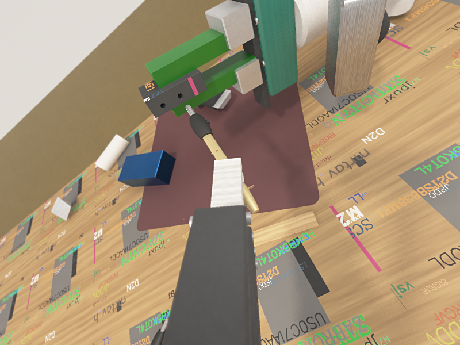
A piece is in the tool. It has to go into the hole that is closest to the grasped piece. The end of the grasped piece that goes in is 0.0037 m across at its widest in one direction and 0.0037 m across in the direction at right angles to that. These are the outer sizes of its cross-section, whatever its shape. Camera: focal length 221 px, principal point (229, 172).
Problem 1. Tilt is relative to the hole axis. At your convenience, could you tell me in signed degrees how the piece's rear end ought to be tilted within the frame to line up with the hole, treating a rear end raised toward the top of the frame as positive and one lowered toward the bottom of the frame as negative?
+7°
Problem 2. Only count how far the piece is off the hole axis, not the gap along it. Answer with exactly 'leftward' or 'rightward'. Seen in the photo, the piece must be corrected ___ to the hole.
rightward
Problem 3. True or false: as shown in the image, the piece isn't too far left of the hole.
False
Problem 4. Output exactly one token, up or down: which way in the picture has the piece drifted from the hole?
up
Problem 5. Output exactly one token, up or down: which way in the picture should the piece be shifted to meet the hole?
down
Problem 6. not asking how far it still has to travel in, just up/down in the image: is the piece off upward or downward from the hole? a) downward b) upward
b
